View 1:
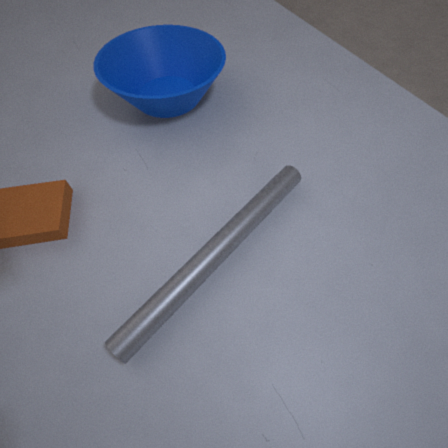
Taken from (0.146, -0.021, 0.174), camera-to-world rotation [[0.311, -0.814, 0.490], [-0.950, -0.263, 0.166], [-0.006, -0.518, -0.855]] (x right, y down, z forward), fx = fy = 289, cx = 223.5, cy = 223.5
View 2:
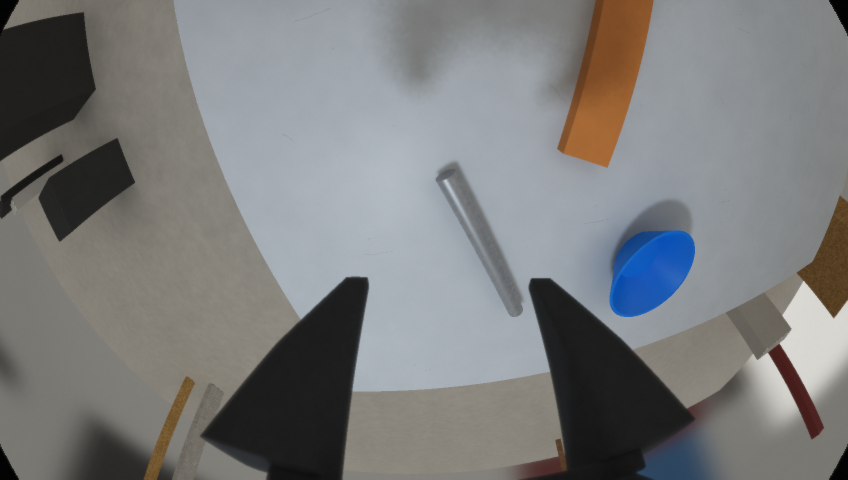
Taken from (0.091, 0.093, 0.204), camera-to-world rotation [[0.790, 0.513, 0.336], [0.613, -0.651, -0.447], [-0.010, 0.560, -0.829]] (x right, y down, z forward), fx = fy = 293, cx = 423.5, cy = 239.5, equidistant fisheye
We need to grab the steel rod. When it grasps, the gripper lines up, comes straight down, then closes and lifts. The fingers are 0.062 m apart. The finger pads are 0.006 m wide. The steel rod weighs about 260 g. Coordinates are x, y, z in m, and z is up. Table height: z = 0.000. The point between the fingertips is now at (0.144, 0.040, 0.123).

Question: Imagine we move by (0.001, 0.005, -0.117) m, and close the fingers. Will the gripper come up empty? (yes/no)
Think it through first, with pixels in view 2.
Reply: Open fingertips: (401, 166) and (487, 168)
Their height above the table: 0.007 m
Way in: clear.
The fingers overlap it by 0.007 m from their tips.
They only catch its edge, so the first finger pushes it aside.
Answer: yes

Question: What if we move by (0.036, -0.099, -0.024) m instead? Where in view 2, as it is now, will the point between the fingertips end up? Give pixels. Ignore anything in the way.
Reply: (391, 367)

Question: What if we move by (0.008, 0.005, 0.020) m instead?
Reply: (482, 327)

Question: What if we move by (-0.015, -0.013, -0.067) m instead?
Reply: (407, 203)

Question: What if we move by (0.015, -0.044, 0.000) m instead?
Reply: (414, 350)

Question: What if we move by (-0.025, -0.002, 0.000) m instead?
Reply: (393, 255)

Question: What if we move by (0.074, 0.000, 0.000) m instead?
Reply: (557, 345)

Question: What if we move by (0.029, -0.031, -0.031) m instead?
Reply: (449, 301)

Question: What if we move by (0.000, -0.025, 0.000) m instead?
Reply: (410, 318)
